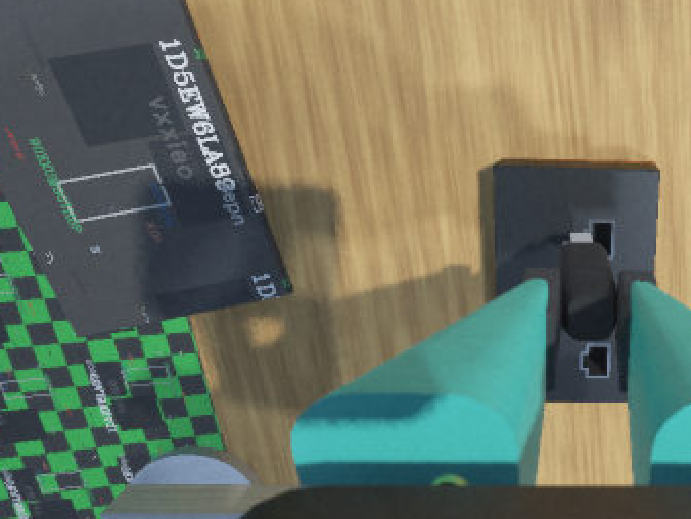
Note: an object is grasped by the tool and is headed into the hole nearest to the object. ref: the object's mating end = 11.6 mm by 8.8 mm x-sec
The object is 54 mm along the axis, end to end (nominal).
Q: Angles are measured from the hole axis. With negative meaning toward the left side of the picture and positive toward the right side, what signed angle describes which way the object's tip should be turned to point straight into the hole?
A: +4°
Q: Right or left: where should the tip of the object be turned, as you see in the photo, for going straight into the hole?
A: right
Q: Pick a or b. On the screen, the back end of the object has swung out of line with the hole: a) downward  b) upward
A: a
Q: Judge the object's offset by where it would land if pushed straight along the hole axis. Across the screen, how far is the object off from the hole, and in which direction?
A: 7.1 mm to the left
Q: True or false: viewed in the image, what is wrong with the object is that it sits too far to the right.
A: False
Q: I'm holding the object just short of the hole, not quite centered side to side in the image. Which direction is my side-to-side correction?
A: Rightward.
